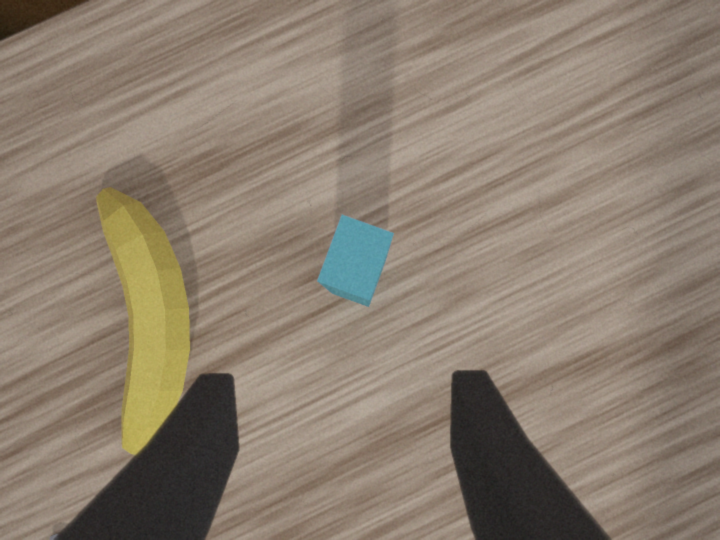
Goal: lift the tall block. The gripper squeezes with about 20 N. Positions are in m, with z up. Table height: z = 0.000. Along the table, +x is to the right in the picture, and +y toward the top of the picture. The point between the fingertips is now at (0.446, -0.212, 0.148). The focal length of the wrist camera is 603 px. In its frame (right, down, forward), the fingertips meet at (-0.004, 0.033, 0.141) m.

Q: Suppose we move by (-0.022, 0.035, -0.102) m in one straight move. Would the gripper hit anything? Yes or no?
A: Yes

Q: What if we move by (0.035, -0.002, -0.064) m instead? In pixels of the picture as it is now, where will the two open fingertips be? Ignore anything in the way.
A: (381, 392) and (529, 390)

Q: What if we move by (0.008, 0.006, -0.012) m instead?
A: (279, 384) and (475, 381)
